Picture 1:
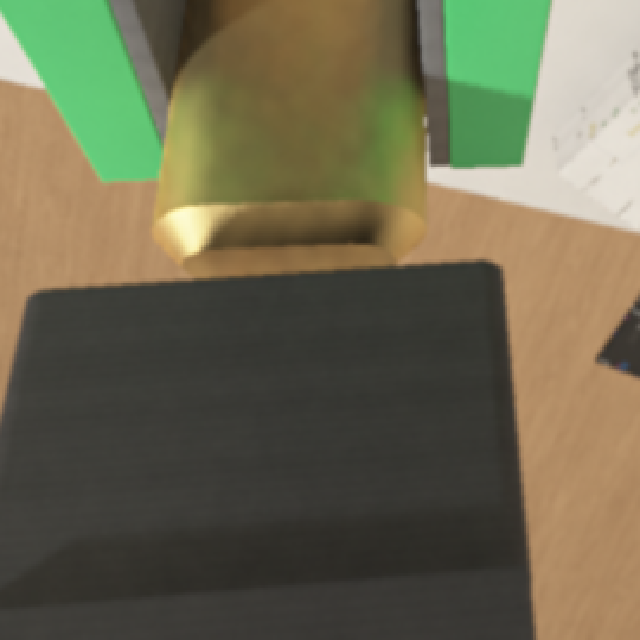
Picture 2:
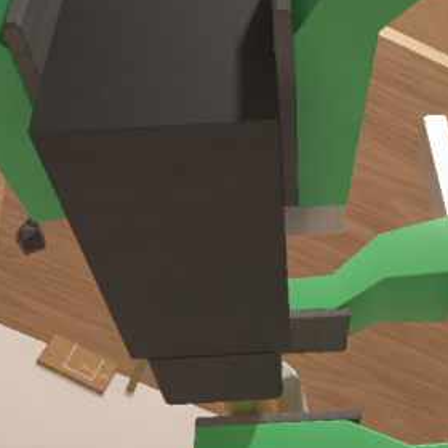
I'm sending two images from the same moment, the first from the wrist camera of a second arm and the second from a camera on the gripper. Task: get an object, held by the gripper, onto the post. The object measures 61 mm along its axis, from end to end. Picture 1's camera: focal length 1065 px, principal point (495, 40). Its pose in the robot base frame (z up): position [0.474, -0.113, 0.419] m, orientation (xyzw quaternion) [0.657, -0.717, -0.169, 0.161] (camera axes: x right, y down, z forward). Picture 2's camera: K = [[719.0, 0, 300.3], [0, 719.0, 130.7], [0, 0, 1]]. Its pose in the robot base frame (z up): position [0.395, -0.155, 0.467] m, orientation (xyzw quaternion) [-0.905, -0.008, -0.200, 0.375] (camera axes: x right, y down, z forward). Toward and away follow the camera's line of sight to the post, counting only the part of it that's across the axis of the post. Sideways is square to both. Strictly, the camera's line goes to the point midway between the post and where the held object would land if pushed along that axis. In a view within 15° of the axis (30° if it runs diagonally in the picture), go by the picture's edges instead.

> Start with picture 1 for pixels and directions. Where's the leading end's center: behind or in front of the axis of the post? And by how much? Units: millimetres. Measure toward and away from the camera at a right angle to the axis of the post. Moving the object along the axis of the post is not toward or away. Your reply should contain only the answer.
0.1 mm behind
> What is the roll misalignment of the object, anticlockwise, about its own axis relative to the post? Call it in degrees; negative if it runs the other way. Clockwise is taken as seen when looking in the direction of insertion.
0
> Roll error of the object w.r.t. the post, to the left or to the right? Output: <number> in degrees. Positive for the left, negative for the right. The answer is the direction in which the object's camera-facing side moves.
0
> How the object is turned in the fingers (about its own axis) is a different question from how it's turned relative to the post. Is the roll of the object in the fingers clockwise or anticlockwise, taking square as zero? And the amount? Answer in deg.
0°
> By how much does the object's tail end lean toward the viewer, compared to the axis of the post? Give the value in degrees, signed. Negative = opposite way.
+6
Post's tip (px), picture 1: (289, 263)
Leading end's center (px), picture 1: (287, 342)
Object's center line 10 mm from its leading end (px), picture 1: (279, 515)
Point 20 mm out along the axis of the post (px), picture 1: (265, 622)
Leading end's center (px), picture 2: (224, 321)
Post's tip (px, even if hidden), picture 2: (231, 334)
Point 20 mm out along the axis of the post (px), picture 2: (206, 270)
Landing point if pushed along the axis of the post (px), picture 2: (230, 336)
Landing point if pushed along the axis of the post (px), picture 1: (292, 264)
